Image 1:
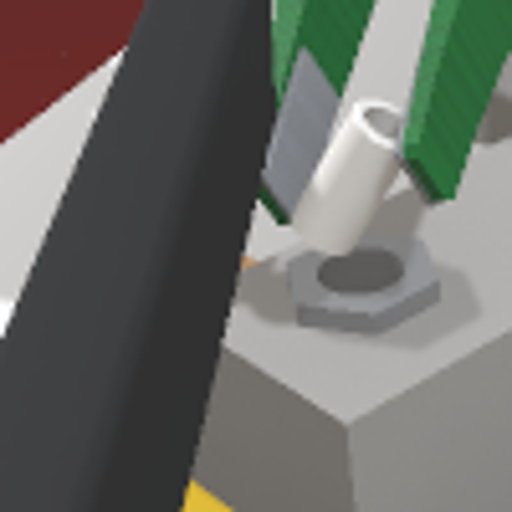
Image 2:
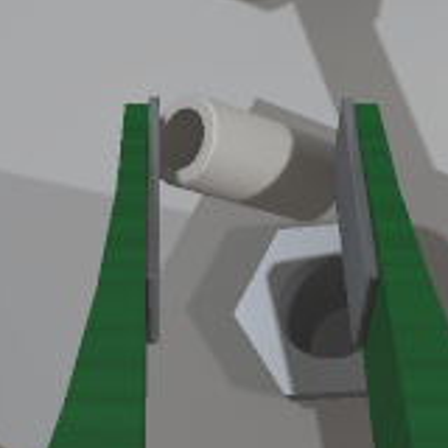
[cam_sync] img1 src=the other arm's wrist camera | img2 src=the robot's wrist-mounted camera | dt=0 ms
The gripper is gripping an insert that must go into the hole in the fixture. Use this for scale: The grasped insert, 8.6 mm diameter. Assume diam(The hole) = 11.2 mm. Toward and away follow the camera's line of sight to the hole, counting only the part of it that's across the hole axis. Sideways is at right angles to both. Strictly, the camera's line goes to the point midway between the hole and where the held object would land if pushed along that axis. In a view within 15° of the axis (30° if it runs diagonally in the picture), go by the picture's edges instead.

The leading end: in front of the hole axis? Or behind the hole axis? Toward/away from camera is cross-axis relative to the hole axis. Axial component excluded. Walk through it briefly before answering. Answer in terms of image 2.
Image 2: leading end at (309, 179), hole at (330, 306)
Image 1: leading end at (323, 229), hole at (361, 270)
Let g be the gap along the axis, d the offset away from image 2's camera, and s the offset to the right in image 2
s ≈ 4.0 mm
In image 2 it looks 11.9 mm out along the axis: 0.3 g + 0.95 d - 0.05 s = 11.9
In image 1 it looks 5.4 mm out along the axis: 0.85 g - 0.53 d + 0.01 s = 5.4
Solving: g = 11.9 mm, d = 9.0 mm
Answer: behind
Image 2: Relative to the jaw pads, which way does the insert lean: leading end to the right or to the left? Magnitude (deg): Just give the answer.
47 deg right
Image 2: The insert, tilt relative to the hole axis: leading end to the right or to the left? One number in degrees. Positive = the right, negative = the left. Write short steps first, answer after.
Leading end at (309, 179)
10 mm back along its center line: (239, 157)
If it were straight, that would be at (291, 140)
The difference has a component of 53.8 px to the left
At about 10.83 px/mm, that's 53.8 / 10.83 = 5.0 mm
Its upper end leans asin(5.0 / 10) = 30° that way, so its leading end points to the right
Answer: 30
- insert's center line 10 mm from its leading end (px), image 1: (358, 170)
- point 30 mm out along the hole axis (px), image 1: (340, 58)
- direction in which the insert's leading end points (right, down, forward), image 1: [-0.47, 0.75, 0.47]
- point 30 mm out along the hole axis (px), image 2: (276, 211)
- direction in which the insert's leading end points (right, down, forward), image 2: [0.74, 0.20, 0.65]
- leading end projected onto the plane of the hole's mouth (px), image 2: (327, 218)
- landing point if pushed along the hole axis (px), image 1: (332, 312)
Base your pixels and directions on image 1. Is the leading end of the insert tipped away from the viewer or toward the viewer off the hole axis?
away
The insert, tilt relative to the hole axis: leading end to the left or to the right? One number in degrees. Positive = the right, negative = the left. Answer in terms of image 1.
-30
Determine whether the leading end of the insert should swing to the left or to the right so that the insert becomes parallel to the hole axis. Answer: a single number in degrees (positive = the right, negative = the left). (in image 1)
30
